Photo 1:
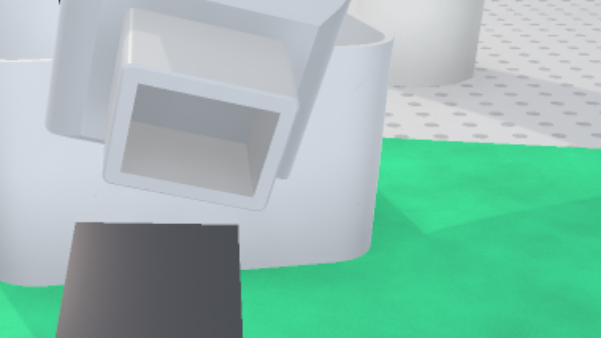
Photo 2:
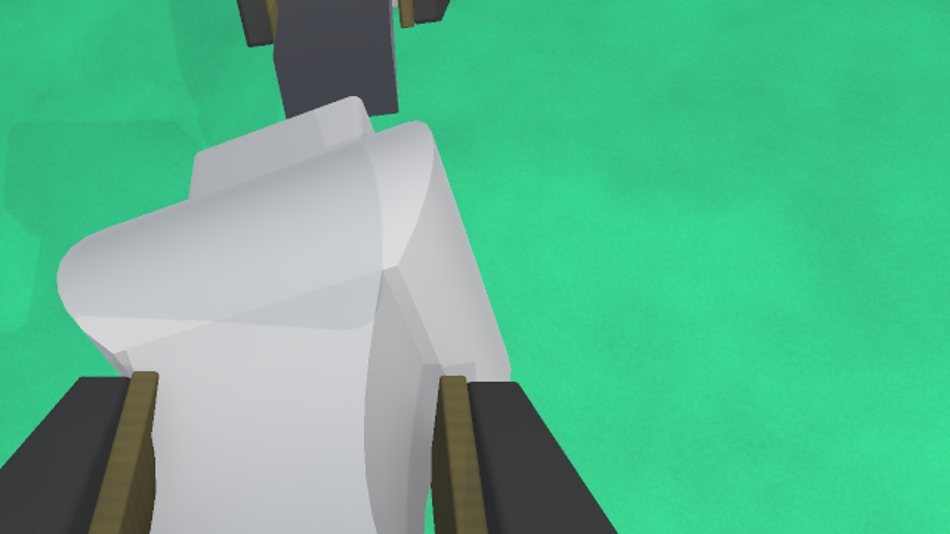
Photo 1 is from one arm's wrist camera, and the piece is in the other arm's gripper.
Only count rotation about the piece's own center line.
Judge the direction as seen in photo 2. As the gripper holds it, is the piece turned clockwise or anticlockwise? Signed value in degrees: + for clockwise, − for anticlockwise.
-21
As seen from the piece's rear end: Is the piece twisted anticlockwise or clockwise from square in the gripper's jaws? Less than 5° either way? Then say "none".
Anticlockwise
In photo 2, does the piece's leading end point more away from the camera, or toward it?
Away
